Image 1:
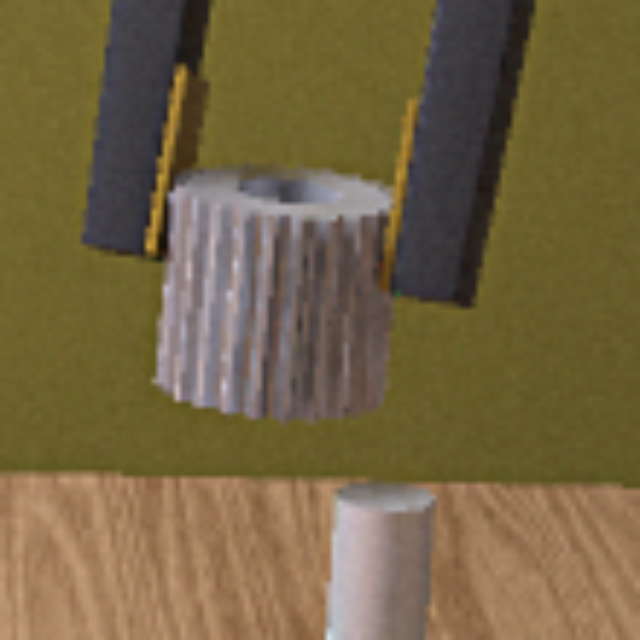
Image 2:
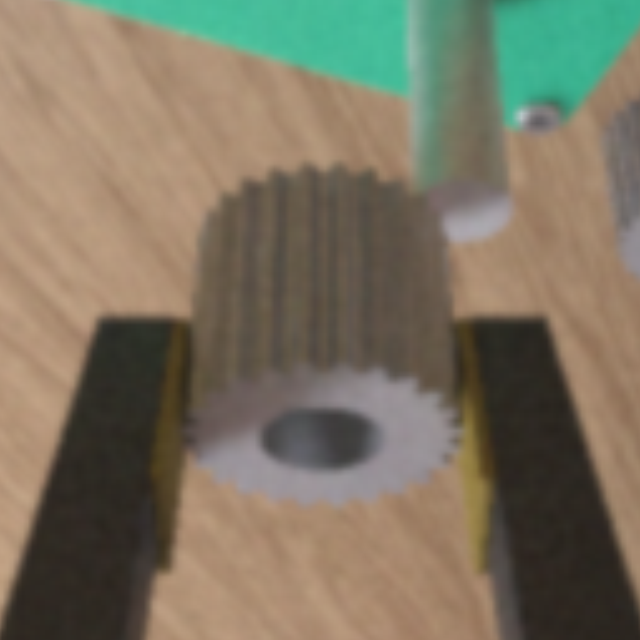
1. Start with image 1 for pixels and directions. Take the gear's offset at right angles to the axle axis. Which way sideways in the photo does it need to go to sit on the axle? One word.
right
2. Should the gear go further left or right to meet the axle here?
right
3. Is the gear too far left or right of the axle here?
left
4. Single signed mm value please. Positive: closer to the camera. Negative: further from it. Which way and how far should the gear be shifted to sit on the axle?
9
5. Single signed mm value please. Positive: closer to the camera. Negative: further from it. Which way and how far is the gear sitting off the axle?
-9
